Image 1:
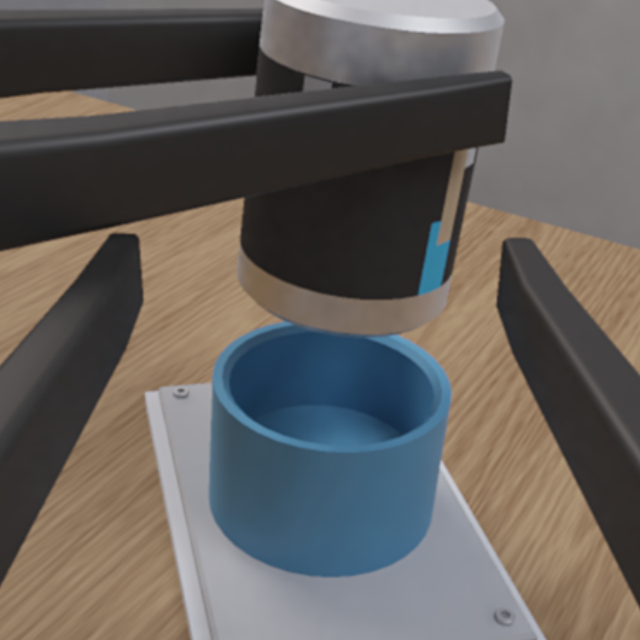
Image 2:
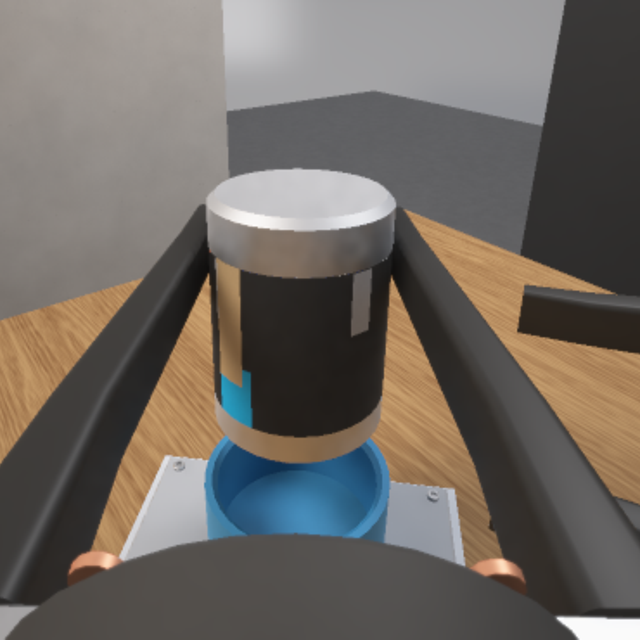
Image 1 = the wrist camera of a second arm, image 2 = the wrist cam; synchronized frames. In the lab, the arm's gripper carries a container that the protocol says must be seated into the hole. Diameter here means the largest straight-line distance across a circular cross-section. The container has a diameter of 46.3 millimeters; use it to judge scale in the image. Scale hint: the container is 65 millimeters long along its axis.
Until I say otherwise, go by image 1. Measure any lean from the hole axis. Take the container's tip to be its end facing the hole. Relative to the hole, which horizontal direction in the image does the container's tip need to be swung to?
Right

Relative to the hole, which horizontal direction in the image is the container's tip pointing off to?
Left

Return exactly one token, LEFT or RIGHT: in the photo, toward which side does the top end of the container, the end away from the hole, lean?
RIGHT
